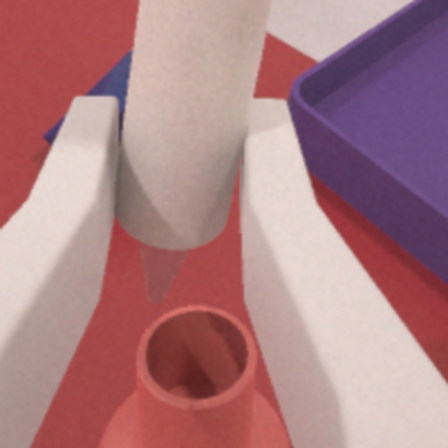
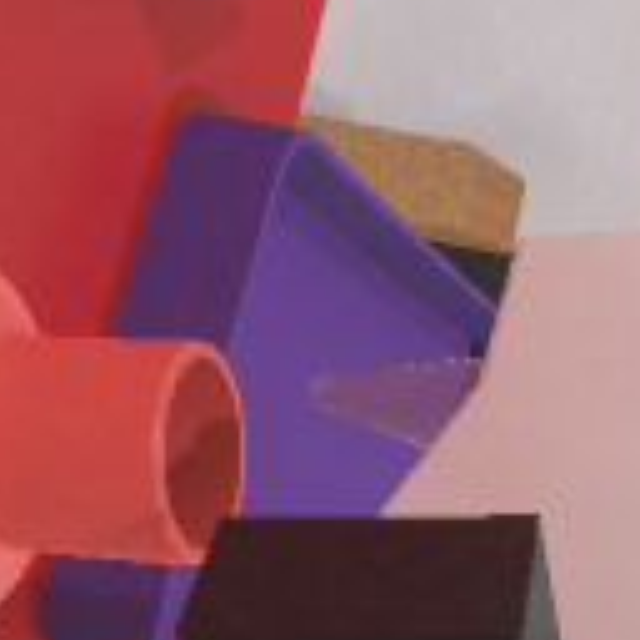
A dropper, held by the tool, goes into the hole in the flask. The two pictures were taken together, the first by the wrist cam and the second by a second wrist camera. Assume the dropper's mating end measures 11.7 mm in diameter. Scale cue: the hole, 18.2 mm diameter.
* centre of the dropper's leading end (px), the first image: (155, 298)
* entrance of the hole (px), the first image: (196, 352)
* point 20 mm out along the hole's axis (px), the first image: (198, 266)
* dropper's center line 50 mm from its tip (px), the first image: (197, 48)
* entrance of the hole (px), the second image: (204, 453)
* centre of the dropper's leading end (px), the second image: (313, 390)
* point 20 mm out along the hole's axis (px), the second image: (405, 460)
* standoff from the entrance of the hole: 12 mm
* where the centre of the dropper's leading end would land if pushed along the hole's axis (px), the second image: (187, 387)
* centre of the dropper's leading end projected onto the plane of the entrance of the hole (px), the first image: (155, 351)

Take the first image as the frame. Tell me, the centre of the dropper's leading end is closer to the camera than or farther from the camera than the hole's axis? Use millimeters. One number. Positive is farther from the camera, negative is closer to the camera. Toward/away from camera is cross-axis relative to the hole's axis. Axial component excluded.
1

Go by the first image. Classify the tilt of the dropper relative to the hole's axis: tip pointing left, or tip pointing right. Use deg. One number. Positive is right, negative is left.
-7.5

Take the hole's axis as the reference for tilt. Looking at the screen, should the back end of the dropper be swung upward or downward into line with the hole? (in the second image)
upward
